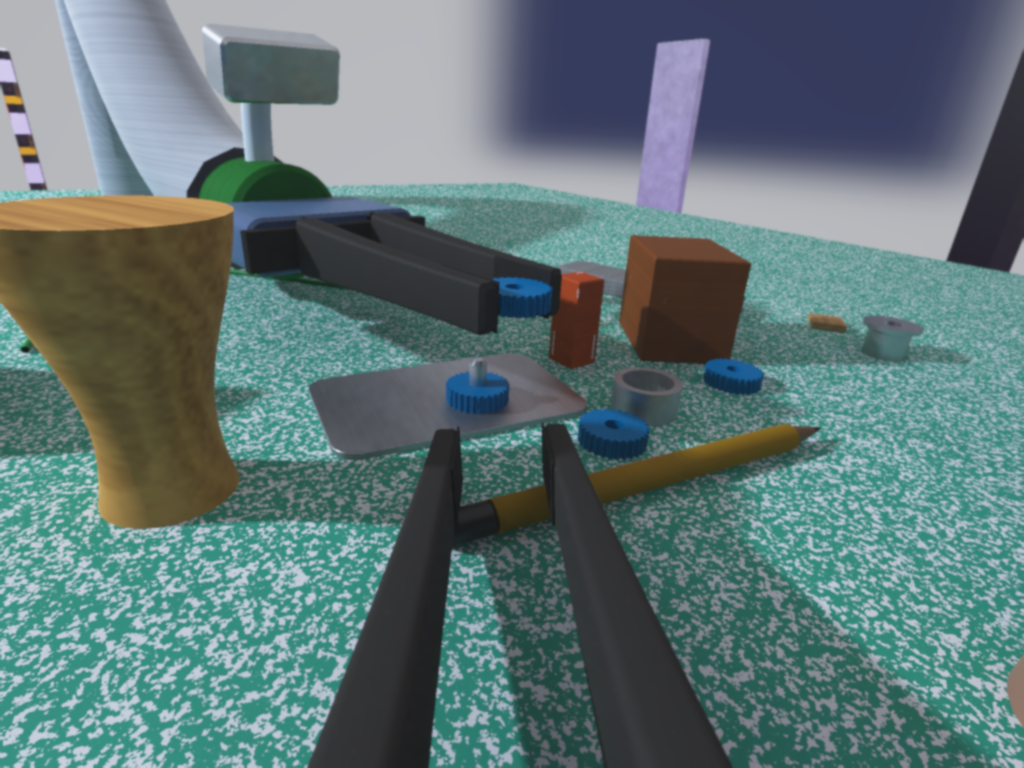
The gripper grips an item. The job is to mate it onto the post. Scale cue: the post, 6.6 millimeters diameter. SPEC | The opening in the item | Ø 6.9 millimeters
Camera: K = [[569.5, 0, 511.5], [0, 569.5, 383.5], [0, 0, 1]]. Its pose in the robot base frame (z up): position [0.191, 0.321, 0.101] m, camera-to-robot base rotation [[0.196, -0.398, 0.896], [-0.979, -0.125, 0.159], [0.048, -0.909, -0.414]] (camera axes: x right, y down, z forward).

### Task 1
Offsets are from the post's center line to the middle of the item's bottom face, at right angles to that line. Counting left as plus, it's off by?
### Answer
-12.1 mm
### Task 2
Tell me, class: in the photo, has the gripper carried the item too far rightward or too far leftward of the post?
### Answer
It has carried it too far rightward.
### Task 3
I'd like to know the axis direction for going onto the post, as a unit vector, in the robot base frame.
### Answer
[0.00, 0.00, -1.00]
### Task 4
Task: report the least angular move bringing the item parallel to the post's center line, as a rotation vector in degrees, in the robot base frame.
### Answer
[0, 0, 0]
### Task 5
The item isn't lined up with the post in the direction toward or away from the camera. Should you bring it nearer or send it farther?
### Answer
Farther
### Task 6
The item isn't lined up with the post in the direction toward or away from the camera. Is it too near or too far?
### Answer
Too near
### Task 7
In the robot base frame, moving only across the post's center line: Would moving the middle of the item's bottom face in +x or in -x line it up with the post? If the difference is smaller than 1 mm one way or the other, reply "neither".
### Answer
+x
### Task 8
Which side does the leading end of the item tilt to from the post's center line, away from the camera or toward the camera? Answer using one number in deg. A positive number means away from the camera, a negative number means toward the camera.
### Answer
0
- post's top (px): (478, 359)
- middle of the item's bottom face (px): (514, 306)
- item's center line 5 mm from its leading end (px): (515, 292)
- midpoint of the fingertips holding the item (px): (525, 301)
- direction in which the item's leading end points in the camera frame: [-0.05, 0.91, 0.42]
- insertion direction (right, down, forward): [-0.05, 0.91, 0.41]
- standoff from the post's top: 25.6 mm
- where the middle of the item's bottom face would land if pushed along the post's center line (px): (510, 376)
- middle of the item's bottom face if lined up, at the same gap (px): (480, 293)
